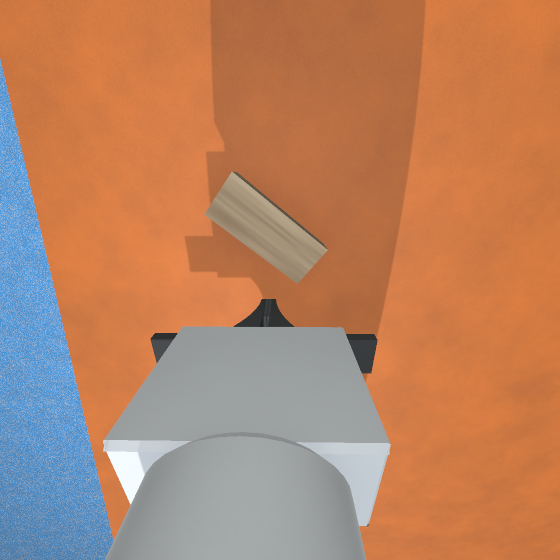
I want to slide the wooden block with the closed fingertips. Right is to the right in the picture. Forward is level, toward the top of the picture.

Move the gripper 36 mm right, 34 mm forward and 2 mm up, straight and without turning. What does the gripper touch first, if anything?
The wooden block
